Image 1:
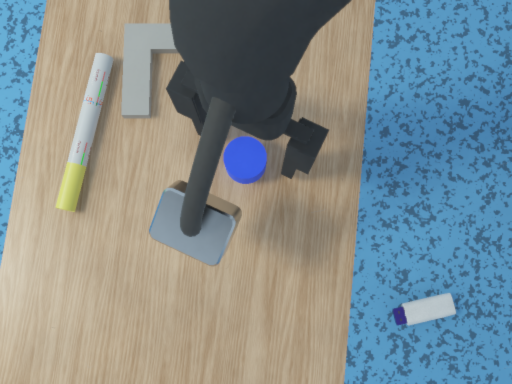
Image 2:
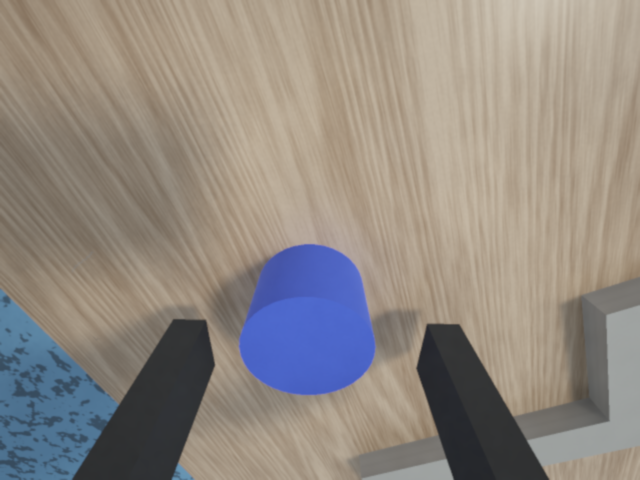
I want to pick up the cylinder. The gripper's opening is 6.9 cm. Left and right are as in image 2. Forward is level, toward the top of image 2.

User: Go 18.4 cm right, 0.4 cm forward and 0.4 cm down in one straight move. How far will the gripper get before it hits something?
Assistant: About 1.5 cm
